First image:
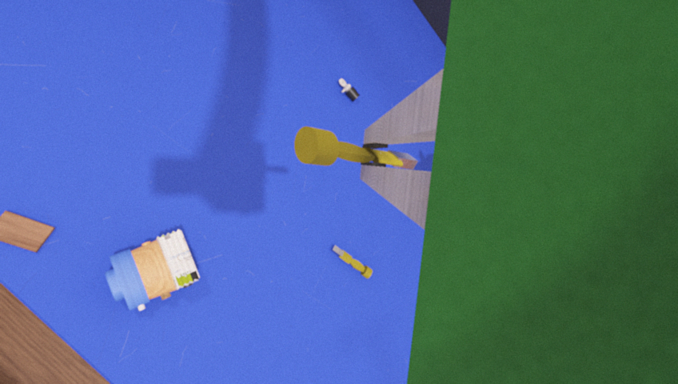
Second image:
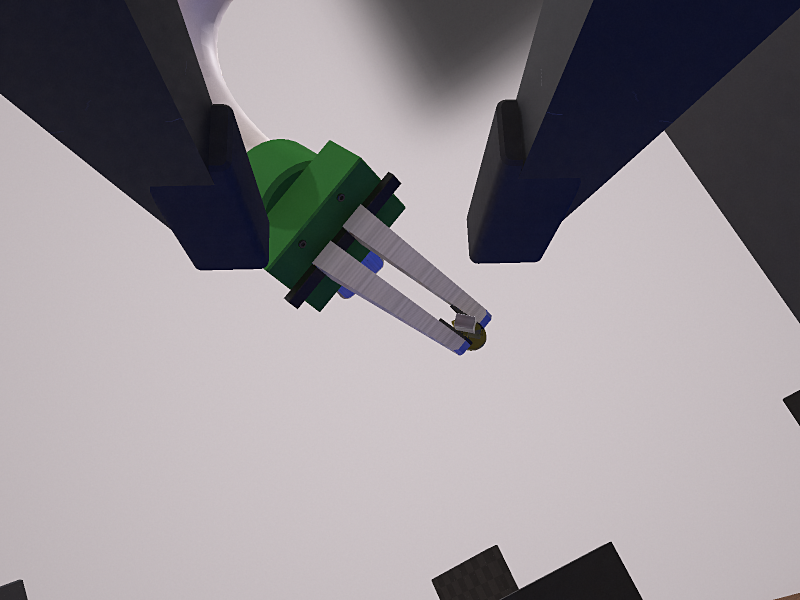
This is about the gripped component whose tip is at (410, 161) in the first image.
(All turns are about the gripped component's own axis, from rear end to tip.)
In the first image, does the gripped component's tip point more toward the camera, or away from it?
away

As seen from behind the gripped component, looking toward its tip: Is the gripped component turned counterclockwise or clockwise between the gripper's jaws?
clockwise

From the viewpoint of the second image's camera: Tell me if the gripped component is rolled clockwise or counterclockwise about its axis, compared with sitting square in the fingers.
counterclockwise

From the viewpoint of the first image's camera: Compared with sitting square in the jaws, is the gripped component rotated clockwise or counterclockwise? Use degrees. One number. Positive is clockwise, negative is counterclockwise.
27

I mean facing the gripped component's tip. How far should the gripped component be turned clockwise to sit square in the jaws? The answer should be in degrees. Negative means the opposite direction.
27
